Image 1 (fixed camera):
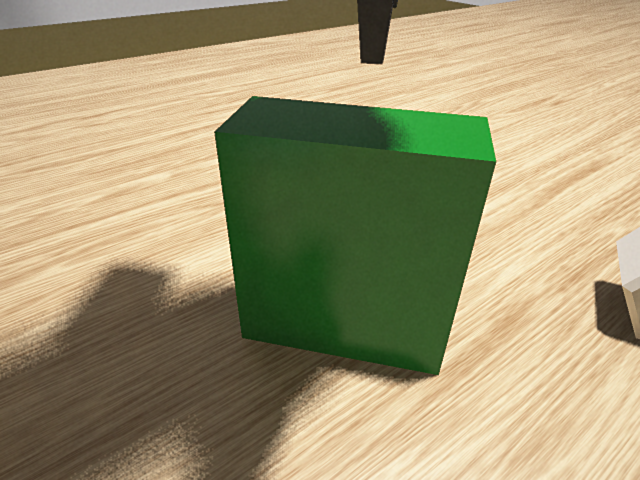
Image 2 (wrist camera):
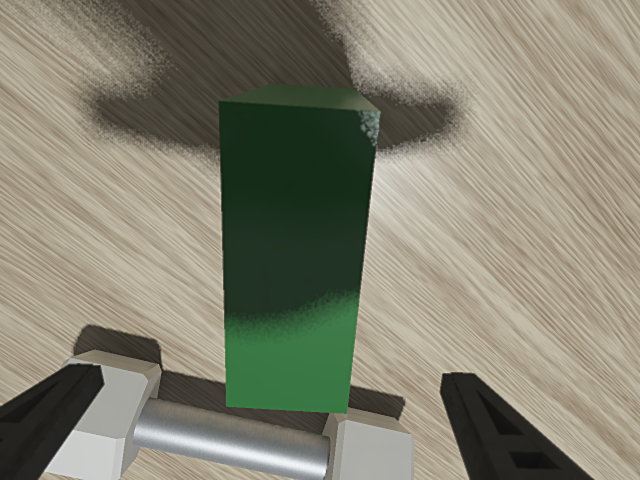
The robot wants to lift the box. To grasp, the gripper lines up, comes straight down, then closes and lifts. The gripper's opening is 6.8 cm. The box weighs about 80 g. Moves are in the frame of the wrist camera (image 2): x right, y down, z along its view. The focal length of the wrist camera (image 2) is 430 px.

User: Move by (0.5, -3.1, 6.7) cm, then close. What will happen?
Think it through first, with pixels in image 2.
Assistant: Open fingertips: (213, 228) and (402, 232)
Their height above the table: 5.6 cm
Way in: clear.
The fingers overlap it by 4.3 cm from their tips.
Width at the pads: 3.6 cm
Once gripped, the pads press on it head-on.
Weight: about 80 g
Center of mass: (302, 218), 0.3 cm horizontally from the middle of where it's gripped
The pads can hold that.
Answer: It's held firmly, and lifts cleanly.

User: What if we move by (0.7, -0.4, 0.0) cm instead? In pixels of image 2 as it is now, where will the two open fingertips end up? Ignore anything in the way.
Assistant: (135, 353) and (472, 361)
